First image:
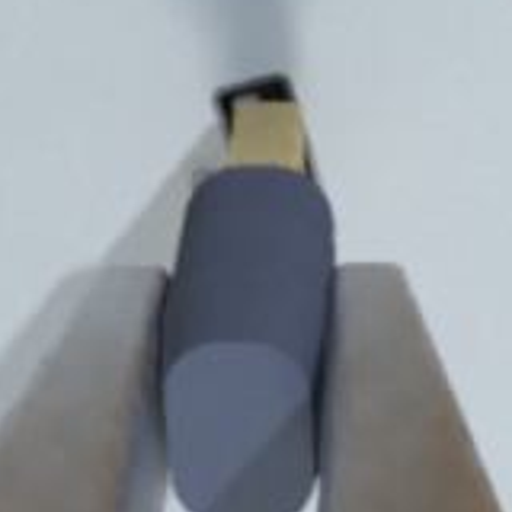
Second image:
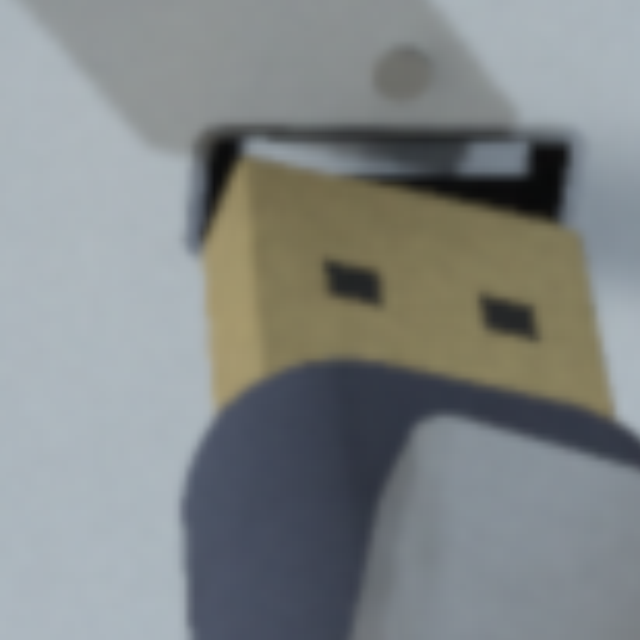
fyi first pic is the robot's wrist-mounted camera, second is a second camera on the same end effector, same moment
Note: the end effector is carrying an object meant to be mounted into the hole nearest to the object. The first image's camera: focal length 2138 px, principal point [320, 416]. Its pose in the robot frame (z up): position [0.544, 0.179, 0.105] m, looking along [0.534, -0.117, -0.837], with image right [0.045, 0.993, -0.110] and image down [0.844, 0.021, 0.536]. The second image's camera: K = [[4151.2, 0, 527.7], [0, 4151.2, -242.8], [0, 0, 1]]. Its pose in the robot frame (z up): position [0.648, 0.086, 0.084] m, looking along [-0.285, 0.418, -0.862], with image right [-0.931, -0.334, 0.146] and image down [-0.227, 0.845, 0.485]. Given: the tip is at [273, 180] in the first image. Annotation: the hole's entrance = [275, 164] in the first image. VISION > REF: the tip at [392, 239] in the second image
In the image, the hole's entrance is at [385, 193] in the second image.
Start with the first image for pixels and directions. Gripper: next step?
Turn the object 15° counterclockwise, as seen from its rear end. Then guide it straight in.
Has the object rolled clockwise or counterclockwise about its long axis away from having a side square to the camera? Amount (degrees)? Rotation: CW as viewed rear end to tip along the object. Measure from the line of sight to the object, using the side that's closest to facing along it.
counterclockwise, 9°
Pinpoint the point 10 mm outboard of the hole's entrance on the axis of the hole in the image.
[266, 228]
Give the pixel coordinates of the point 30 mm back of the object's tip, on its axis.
[242, 416]
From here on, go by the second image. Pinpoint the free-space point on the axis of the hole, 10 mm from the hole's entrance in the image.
[420, 393]
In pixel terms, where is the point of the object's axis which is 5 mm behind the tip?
[405, 338]
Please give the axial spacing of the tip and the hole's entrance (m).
0.0024 m
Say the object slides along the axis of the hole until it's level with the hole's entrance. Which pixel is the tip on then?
[384, 193]
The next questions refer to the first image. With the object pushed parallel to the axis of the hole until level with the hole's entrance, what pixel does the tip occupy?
[275, 165]
